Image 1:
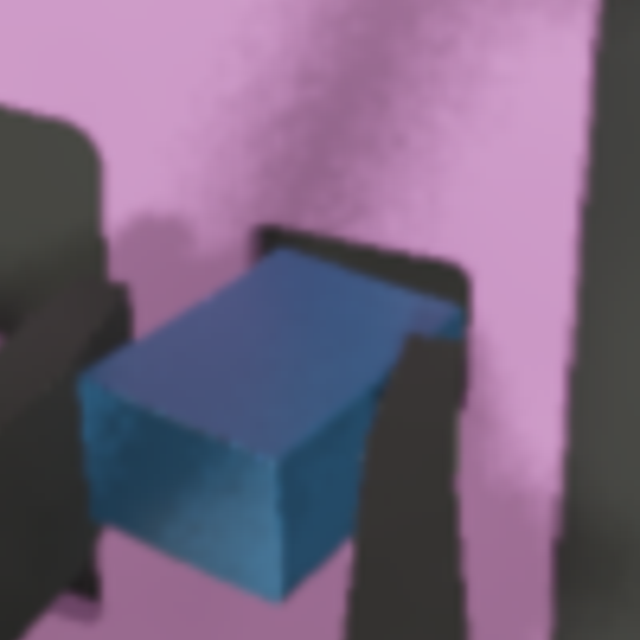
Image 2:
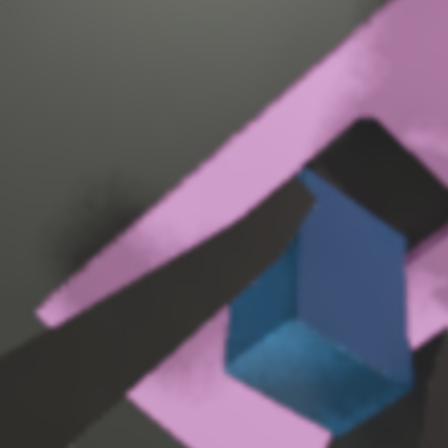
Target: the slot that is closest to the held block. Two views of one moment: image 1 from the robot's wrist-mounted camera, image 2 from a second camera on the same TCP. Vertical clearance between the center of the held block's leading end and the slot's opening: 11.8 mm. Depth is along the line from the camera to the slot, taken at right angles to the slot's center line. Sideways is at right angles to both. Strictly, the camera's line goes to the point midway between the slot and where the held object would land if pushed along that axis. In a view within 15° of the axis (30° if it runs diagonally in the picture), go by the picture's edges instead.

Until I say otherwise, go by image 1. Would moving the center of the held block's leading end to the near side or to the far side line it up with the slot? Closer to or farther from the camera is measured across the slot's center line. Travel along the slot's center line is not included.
Far side
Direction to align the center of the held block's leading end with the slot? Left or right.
Left
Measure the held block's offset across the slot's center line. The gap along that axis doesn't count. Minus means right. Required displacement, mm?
2.2 mm
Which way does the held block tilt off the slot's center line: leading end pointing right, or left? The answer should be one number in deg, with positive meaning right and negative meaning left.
12
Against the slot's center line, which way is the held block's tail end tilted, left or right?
Left
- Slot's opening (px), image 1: (355, 322)
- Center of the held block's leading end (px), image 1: (367, 345)
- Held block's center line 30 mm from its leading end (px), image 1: (177, 491)
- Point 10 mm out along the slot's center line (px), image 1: (324, 368)
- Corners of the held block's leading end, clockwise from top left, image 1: (279, 245), (465, 307), (459, 443), (279, 377)
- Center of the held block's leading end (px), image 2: (323, 230)
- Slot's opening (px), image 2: (381, 196)
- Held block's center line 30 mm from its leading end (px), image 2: (317, 381)
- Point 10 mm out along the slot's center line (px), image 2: (370, 228)
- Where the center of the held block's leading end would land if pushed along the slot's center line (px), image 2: (338, 192)
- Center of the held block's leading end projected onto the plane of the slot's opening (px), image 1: (402, 290)
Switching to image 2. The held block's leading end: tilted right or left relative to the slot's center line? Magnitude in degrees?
Left, 12°
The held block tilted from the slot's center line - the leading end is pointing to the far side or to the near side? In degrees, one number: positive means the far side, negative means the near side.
-6
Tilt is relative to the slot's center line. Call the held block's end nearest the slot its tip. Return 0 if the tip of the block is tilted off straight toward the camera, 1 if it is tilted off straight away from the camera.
0
